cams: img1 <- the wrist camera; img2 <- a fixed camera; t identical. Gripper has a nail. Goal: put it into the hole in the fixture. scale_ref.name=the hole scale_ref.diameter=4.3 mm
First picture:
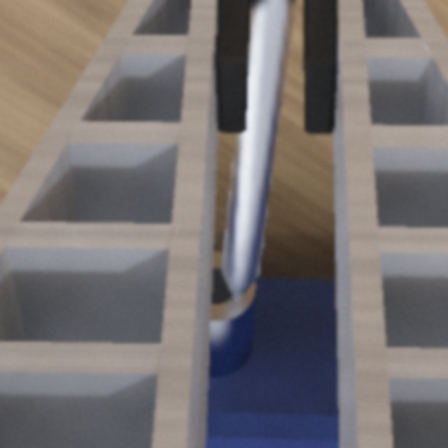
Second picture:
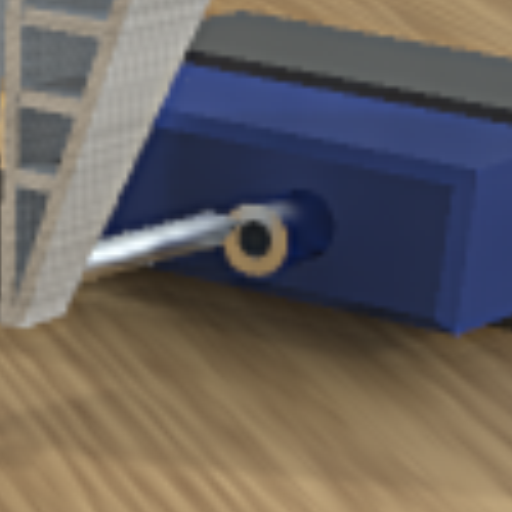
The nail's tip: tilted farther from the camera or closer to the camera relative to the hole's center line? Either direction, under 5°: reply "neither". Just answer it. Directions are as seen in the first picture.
neither
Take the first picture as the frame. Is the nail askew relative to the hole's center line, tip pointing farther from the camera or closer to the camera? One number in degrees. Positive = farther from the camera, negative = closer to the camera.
-0.1
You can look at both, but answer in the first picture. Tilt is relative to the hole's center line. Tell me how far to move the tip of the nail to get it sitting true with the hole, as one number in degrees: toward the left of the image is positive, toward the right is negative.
-2.8°
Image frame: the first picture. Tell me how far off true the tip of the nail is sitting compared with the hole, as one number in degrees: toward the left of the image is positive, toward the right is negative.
2.8°
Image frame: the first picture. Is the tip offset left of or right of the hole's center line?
Right
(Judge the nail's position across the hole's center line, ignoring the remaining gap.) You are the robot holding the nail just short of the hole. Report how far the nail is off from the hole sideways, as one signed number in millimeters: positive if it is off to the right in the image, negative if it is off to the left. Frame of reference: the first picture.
+2.2 mm
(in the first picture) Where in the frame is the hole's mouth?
(215, 285)
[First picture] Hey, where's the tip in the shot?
(236, 299)
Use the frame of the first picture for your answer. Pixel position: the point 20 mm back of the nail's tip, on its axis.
(250, 185)
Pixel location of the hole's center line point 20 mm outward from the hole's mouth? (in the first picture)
(217, 171)
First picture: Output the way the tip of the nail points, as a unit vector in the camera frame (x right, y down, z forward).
[-0.07, 0.74, 0.66]
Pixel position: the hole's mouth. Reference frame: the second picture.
(254, 239)
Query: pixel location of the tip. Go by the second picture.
(238, 222)
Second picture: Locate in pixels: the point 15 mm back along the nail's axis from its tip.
(166, 241)
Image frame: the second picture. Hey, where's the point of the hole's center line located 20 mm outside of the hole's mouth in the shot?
(165, 266)
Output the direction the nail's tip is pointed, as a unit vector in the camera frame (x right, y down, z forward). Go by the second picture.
[0.66, -0.20, 0.72]
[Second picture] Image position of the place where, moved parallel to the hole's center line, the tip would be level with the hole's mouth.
(238, 222)
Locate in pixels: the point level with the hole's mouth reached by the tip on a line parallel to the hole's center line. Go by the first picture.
(236, 300)
